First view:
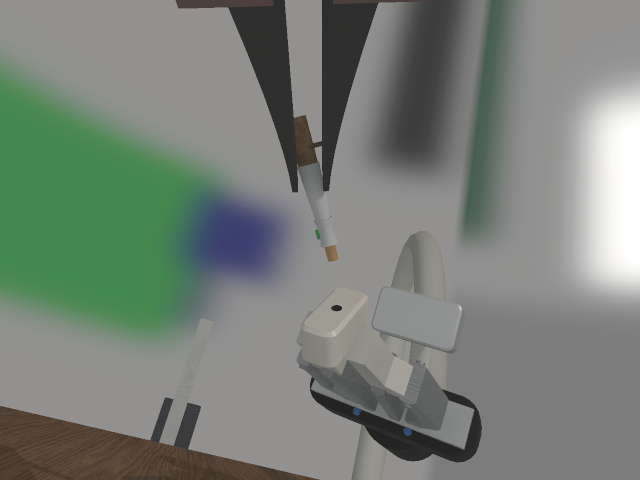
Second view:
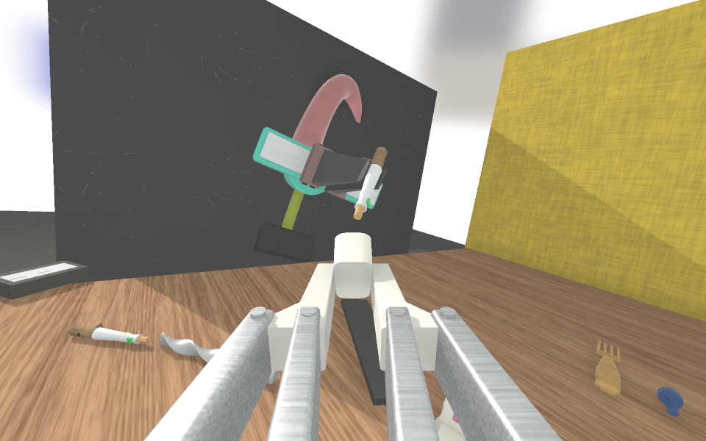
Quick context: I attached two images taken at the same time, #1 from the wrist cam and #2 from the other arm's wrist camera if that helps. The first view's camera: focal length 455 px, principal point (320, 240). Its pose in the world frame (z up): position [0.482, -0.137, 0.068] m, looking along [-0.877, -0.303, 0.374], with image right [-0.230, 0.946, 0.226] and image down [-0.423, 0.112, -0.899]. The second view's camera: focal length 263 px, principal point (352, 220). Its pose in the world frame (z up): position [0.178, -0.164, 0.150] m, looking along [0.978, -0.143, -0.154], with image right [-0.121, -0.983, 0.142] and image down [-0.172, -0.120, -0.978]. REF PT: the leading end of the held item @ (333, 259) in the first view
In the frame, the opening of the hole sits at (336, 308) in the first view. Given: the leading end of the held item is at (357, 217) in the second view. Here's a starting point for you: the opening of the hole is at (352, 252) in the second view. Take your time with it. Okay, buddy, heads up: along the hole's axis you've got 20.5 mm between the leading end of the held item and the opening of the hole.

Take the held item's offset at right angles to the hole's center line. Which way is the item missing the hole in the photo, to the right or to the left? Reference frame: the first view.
It's missing it to the left.

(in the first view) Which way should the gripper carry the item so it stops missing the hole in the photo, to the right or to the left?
It should carry it to the right.

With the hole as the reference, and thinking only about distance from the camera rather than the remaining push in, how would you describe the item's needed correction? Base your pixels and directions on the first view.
Closer to the camera

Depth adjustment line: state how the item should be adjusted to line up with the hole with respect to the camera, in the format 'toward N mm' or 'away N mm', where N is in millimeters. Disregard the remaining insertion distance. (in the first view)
toward 3.9 mm

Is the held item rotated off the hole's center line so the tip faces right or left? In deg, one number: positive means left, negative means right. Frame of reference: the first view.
-13

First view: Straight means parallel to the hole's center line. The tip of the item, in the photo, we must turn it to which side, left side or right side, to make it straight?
left

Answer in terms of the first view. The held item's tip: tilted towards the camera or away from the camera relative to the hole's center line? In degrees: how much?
Towards, 11 degrees

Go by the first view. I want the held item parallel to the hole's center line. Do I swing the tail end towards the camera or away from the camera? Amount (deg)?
Towards, 11 degrees
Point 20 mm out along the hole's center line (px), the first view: (335, 265)
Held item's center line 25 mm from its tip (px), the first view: (317, 200)
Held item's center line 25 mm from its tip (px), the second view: (369, 185)
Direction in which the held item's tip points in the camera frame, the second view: [-0.29, 0.77, -0.57]
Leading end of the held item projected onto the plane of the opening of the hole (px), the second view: (357, 249)
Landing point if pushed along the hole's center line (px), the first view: (334, 303)
